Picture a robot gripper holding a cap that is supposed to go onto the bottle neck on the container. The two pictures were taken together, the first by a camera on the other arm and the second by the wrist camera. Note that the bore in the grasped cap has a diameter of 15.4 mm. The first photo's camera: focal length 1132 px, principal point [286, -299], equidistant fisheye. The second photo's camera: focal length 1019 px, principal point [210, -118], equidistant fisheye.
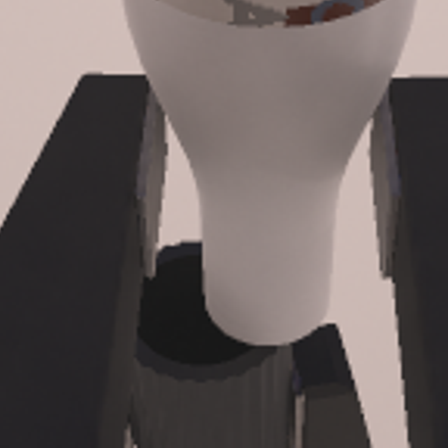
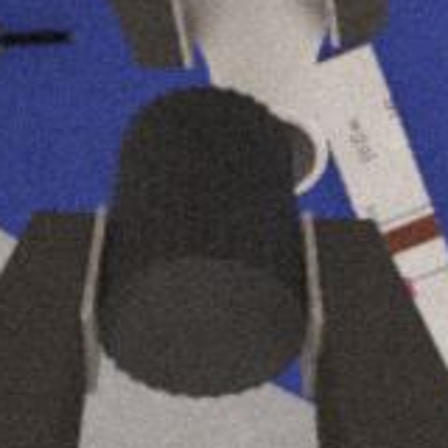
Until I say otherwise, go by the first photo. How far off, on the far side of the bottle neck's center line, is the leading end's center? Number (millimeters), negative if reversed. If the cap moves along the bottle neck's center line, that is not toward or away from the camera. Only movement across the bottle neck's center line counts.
-1
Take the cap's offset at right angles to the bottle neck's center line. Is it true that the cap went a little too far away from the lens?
No
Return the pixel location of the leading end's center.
[201, 307]
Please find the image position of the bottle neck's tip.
[267, 296]
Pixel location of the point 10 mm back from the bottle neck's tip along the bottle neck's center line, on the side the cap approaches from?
[267, 345]
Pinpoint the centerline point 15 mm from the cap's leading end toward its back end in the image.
[206, 377]
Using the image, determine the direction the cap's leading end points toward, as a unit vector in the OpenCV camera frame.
[0.01, -0.91, -0.41]
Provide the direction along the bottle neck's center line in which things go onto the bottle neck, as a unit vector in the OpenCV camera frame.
[0.01, -0.91, -0.41]
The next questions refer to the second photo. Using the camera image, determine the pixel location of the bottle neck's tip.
[268, 157]
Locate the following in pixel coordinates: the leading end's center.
[205, 155]
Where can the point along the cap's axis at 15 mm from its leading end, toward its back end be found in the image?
[203, 241]
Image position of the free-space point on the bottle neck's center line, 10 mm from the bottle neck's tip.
[272, 212]
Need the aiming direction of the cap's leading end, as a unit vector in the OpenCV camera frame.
[0.01, -0.37, 0.93]
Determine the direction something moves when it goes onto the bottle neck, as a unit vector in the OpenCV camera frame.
[0.01, -0.37, 0.93]
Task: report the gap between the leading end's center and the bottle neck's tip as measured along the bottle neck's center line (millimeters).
0
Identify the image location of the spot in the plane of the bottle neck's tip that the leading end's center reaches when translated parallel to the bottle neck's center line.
[205, 155]
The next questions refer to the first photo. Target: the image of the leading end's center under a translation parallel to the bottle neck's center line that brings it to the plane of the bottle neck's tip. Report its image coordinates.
[201, 307]
